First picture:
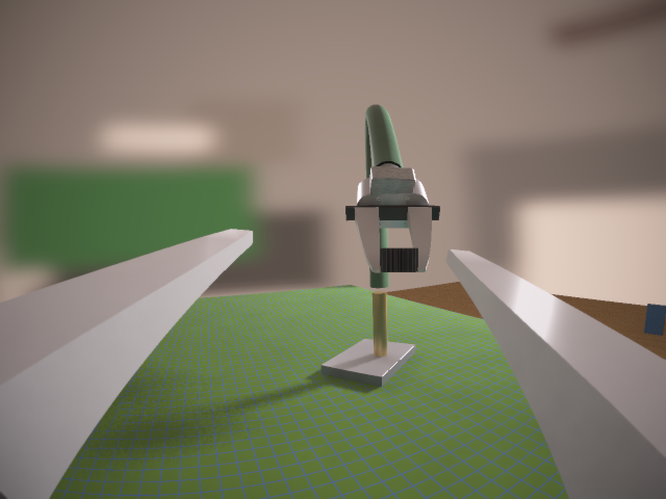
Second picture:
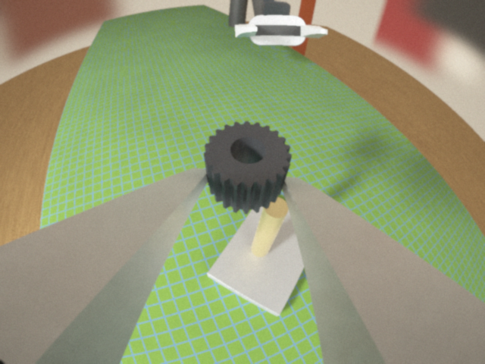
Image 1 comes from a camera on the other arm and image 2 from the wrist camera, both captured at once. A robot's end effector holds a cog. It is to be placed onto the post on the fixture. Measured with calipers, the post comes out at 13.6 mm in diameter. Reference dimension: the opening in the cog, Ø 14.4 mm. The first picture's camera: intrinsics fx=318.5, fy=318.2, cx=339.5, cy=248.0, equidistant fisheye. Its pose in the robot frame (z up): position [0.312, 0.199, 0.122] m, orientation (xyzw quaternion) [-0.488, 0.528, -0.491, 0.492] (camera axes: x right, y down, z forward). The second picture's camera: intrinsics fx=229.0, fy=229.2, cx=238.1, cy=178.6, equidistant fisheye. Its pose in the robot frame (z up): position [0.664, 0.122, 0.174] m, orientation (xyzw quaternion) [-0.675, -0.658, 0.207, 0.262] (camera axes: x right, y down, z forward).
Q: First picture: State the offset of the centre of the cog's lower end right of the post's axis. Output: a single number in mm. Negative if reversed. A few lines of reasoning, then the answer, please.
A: Leading end at [399, 271], post at [379, 292]
Gap along the axis ≈ 18.7 mm
Pushed straight on, it lands at [399, 291]
Its miss has a component of 20.0 px right
Scale that way ≈ 1.07 px/mm
Offset = 20.0 / 1.07 = 18.7 mm
So: 18.7
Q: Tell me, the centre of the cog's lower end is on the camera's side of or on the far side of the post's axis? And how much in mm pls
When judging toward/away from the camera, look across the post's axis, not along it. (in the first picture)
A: 0.1 mm to the camera's side
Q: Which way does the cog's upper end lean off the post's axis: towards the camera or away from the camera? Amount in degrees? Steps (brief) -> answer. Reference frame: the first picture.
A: If it were straight, the cog would be seen about 84° from end-on
It's seen about 88° from end-on
Its upper end leans 88 - 84 = 4° away from the camera, so its leading end points towards the camera
So: 4 deg away
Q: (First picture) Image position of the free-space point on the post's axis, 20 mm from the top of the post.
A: [378, 270]
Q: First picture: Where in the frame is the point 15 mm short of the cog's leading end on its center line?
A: [399, 255]
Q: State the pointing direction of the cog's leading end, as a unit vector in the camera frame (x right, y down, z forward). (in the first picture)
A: [0.00, 1.00, -0.03]
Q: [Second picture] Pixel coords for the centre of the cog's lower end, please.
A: [245, 180]
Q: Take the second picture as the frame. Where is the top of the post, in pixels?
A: [276, 207]
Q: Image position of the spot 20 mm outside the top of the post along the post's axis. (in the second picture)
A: [284, 184]
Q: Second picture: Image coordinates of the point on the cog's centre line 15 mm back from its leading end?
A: [247, 160]
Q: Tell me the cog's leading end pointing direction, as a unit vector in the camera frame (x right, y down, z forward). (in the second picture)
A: [-0.03, 0.57, 0.82]
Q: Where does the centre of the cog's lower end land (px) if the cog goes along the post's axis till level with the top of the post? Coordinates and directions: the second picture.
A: [242, 202]
